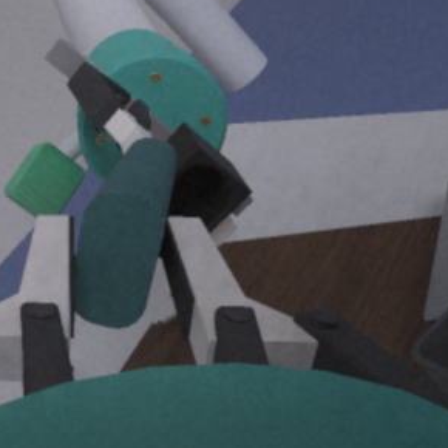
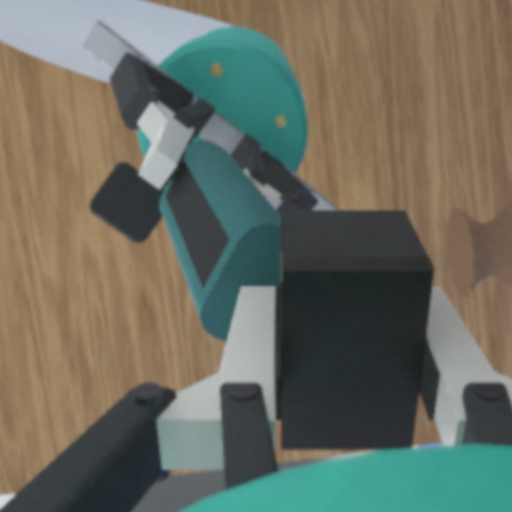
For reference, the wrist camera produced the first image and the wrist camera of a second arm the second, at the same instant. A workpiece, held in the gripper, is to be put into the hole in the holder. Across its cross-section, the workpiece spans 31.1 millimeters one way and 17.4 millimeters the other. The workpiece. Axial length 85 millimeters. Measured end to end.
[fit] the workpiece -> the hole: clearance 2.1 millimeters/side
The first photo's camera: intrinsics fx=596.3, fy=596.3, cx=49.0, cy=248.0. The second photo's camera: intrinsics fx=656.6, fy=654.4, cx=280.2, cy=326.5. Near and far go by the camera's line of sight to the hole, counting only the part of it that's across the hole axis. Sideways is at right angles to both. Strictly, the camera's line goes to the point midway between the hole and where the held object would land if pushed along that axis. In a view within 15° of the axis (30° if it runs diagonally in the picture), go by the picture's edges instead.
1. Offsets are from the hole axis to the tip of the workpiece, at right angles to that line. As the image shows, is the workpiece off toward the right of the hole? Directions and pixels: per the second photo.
No

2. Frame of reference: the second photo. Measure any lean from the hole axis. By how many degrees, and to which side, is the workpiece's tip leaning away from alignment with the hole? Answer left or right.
15.5 degrees, right

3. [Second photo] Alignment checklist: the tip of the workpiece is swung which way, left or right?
right

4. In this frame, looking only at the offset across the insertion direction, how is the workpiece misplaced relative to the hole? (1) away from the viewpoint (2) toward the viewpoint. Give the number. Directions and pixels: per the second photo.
2

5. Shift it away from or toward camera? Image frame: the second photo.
Away

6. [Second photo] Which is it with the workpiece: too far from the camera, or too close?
Too close to the camera, 1.3 mm.
